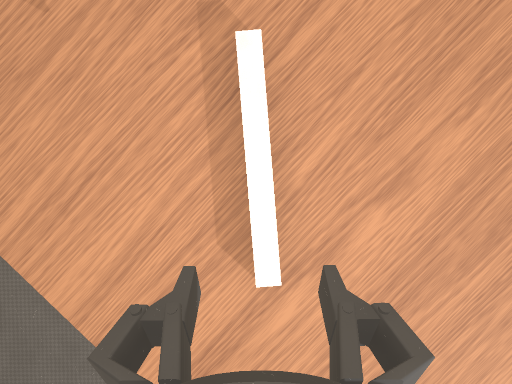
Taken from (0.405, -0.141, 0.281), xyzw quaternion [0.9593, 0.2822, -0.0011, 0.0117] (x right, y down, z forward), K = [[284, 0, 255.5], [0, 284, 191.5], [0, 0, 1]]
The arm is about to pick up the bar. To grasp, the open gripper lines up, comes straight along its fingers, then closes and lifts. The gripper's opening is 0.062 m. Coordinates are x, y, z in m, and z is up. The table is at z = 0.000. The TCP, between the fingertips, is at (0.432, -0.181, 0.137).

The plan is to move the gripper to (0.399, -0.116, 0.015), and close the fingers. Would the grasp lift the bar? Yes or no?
Yes
